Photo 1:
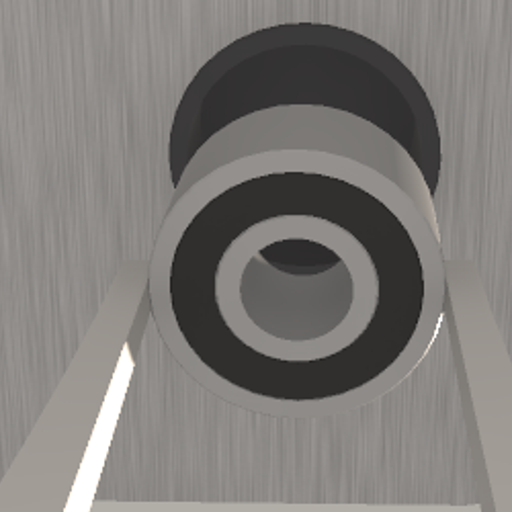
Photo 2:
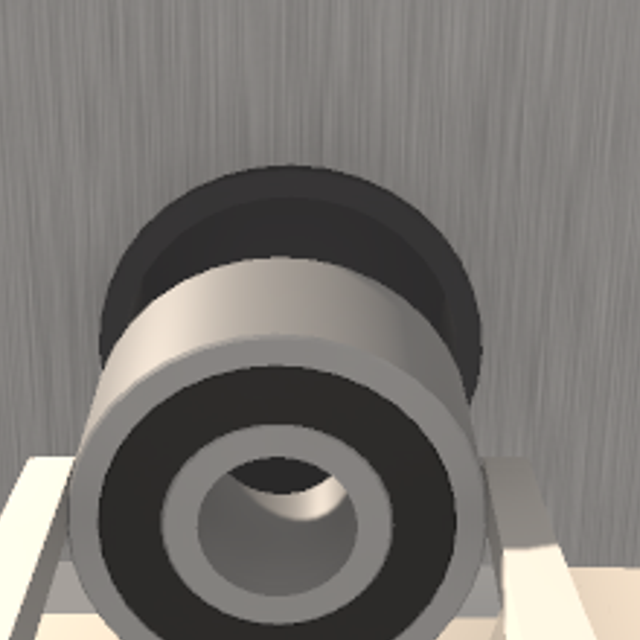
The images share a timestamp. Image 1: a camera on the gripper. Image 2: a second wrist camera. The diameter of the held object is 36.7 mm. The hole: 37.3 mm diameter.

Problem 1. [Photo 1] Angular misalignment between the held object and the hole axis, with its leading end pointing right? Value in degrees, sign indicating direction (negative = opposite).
1
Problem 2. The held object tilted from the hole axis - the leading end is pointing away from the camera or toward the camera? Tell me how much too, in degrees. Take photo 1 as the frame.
toward, 1°
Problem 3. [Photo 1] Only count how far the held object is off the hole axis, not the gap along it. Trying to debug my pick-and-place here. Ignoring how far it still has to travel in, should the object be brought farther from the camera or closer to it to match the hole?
Closer
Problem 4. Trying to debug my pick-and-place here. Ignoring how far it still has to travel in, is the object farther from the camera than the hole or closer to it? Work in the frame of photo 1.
Farther
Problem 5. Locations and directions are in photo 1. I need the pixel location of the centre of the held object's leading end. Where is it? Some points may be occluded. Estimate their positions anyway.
(302,230)
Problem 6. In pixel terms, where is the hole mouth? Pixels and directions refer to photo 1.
(304,158)
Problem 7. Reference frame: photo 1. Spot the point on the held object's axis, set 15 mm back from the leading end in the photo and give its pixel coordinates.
(297,281)
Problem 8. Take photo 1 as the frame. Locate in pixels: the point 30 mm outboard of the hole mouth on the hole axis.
(298,239)
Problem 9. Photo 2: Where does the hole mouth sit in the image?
(290,352)
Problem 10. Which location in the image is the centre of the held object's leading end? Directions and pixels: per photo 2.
(281,431)
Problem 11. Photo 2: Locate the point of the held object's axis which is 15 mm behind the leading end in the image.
(278,514)
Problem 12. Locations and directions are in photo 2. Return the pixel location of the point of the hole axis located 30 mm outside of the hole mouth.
(282,496)
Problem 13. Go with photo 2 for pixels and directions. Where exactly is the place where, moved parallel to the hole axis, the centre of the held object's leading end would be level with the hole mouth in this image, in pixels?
(287,334)
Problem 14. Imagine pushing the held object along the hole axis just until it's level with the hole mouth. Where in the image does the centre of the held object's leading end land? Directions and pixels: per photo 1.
(306,172)
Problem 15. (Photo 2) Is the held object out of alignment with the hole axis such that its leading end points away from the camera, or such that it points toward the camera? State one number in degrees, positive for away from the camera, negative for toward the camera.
1
